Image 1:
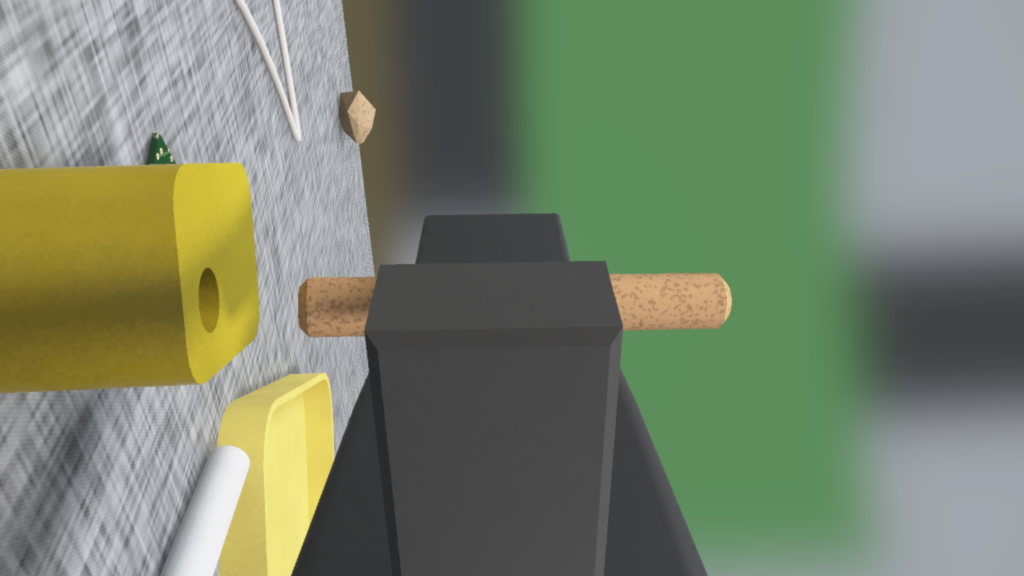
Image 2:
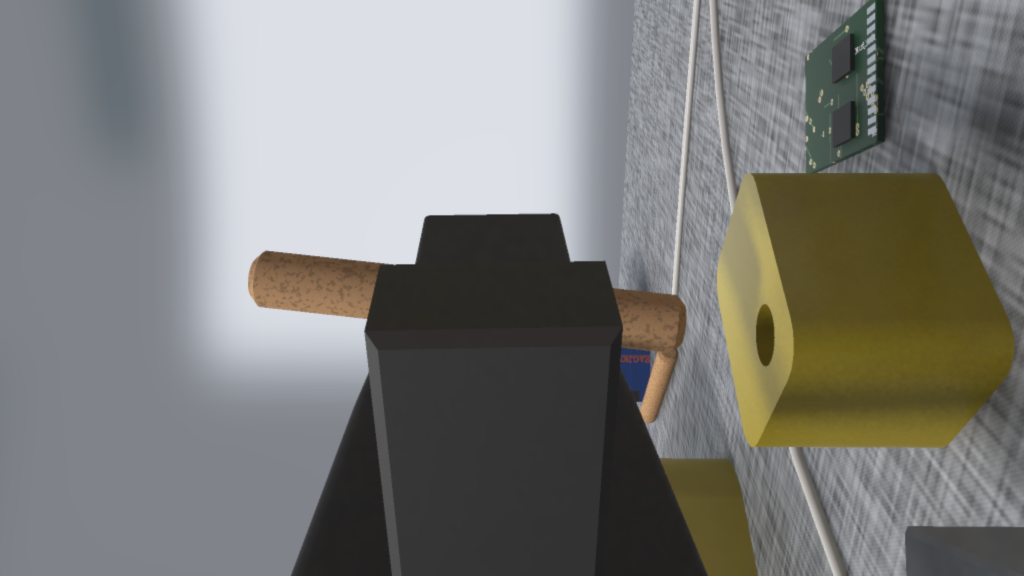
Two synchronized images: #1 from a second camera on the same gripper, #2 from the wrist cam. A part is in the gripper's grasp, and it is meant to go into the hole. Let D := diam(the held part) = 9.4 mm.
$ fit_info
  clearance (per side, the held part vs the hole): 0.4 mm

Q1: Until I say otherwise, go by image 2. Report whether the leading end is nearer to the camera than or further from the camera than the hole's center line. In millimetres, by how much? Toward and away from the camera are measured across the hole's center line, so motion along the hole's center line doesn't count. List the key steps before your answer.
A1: Image 2: leading end at (682, 325), hole at (764, 335)
Image 1: leading end at (299, 307), hole at (209, 300)
Let g be the gap along the axis, d the offset away from image 2's camera, and s the offset downward in image 2
s ≈ -1.6 mm
In image 2 it looks 12.6 mm out along the axis: 0.96 g + 0.29 d = 12.6
In image 1 it looks 1.7 mm across the axis (down is positive): -0.89 d - 0.45 s = 1.7
Solving: g = 13.5 mm, d = -1.1 mm
Answer: 1.1 mm nearer

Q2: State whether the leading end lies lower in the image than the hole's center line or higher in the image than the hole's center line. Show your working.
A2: Leading end at (682, 325), hole at (764, 335)
Gap along the axis ≈ 13.5 mm
Pushed straight in, it lands at (766, 325)
Its miss has a component of 9.9 px toward the top of the picture
Scale that way ≈ 6.22 px/mm
Offset = 9.9 / 6.22 = 1.6 mm
Answer: higher

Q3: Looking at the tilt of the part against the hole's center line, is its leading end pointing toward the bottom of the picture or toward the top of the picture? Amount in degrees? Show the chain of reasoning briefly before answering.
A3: Leading end at (682, 325)
50 mm back along its center line: (375, 291)
If it were straight, that would be at (371, 323)
The difference has a component of 33.0 px toward the top of the picture
At about 6.16 px/mm, that's 33.0 / 6.16 = 5.4 mm
Its back end leans asin(5.4 / 50) = 6° that way, so its leading end points toward the bottom of the picture
Answer: 6 degrees down

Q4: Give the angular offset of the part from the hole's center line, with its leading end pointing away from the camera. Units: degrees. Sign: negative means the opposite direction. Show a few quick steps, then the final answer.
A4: If it were straight, the part would be seen about 79° from end-on
It's seen about 80° from end-on
Its back end leans 80 - 79 = 1° further from the camera, so its leading end points nearer to the camera
Answer: -1

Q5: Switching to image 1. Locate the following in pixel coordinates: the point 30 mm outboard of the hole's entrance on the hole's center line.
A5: (405, 292)

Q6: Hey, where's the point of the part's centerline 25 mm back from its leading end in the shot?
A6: (459, 304)

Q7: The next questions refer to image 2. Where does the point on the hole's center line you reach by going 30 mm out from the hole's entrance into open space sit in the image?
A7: (579, 334)

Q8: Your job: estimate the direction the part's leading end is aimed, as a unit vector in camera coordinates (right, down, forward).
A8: [0.99, 0.11, -0.04]

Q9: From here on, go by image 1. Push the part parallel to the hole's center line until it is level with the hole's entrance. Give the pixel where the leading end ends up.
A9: (211, 310)
